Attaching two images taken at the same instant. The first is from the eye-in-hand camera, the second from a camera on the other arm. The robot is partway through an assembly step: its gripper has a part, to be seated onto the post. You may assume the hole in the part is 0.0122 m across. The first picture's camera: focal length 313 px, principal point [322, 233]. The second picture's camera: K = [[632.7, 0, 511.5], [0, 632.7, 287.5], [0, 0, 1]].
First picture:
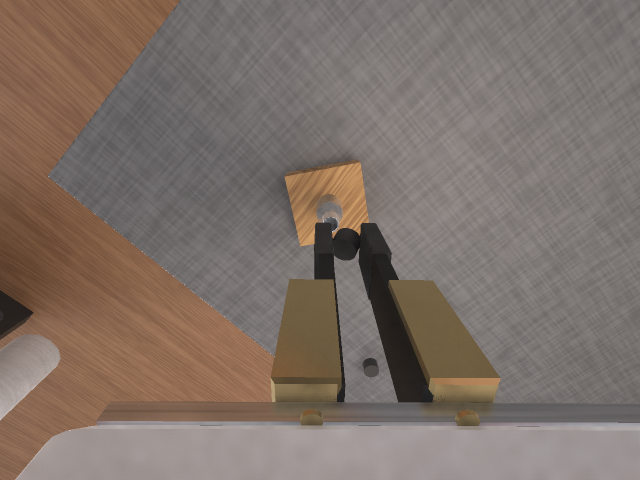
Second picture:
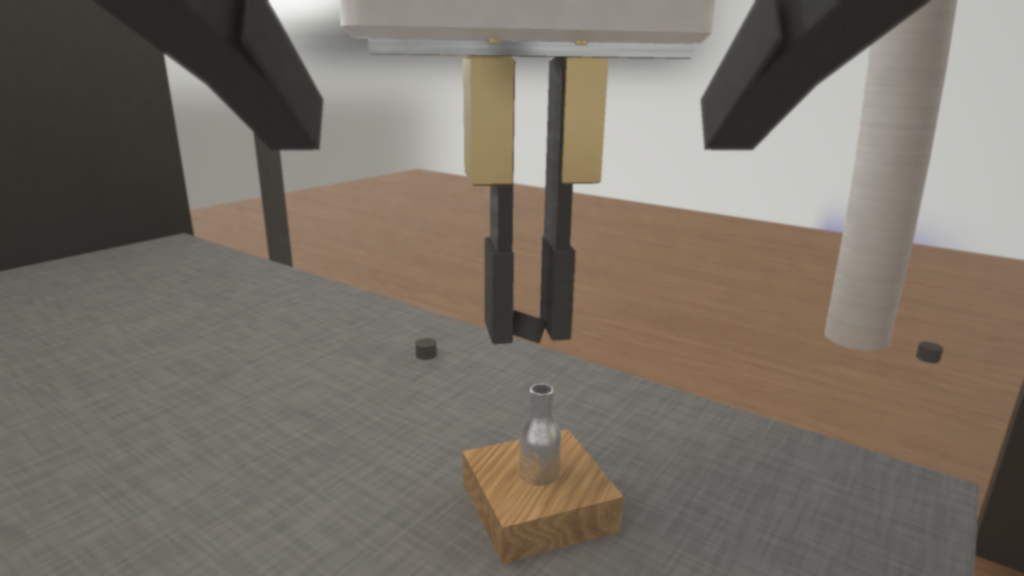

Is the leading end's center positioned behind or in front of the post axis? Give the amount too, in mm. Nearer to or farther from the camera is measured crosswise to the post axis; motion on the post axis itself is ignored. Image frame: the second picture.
in front, 2.7 mm

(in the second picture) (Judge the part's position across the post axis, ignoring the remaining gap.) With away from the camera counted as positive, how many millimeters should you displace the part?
2.7 mm

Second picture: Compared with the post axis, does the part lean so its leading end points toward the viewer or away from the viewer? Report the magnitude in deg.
toward, 23°
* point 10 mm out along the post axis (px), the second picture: [542, 370]
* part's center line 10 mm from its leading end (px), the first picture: [343, 248]
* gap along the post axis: 27.7 mm

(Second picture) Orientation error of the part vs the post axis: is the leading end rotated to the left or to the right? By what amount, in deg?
left, 17°

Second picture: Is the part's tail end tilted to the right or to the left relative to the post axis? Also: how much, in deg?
right, 17°
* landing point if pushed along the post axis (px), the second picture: [521, 391]
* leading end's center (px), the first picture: [348, 238]
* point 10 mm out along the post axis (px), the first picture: [331, 229]
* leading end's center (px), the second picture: [523, 338]
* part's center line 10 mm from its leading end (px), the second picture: [529, 317]

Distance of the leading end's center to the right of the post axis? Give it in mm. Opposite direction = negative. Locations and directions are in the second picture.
-9.5
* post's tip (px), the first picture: [330, 224]
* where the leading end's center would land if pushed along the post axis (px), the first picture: [345, 224]
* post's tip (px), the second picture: [541, 389]
